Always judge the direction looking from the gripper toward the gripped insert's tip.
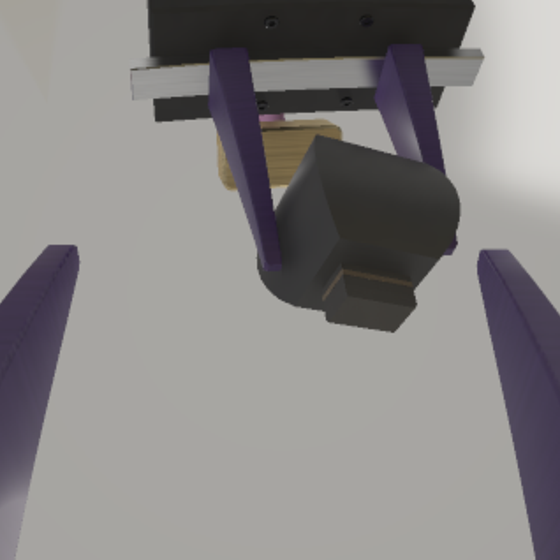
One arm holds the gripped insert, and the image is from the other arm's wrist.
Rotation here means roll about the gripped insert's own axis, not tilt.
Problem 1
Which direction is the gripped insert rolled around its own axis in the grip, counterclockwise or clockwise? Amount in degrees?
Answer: Counterclockwise, 17.2 degrees
